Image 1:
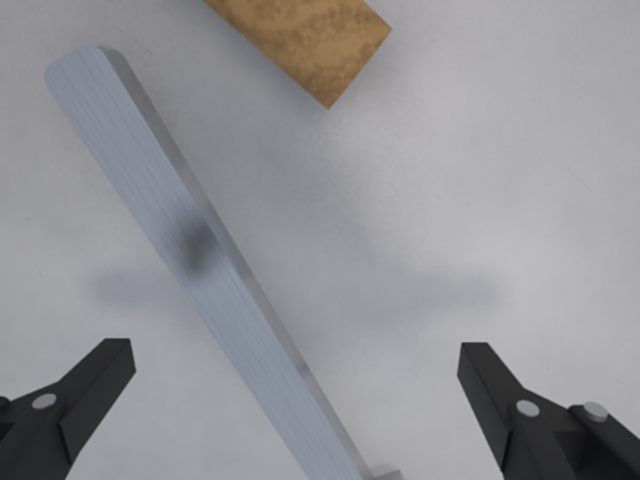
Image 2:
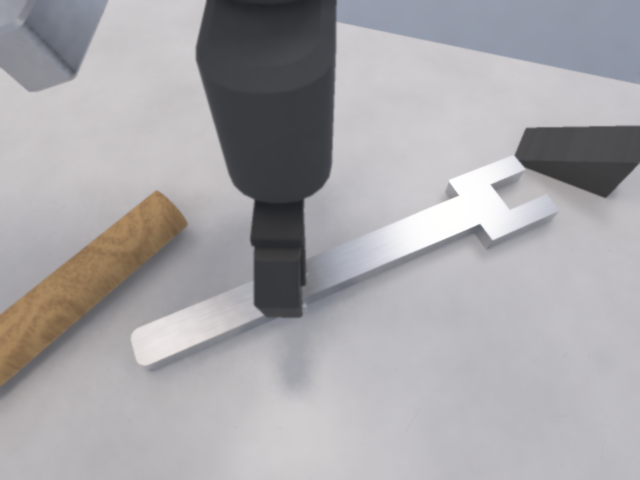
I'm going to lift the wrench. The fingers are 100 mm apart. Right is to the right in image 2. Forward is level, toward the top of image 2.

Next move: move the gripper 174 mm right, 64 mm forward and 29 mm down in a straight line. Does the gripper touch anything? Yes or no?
No
